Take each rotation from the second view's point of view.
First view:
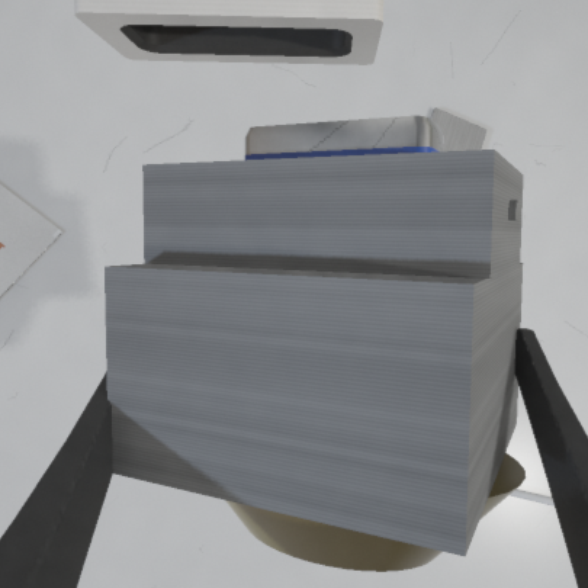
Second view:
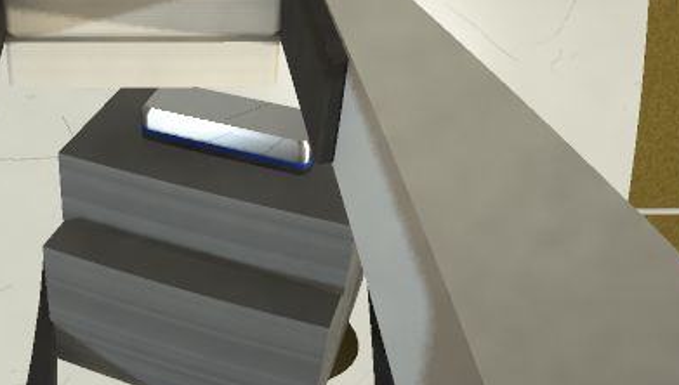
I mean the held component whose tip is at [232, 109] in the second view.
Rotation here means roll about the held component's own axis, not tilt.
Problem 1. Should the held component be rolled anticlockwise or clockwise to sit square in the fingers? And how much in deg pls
Anticlockwise, 24.5°
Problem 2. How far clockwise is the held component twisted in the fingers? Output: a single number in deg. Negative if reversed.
24.5
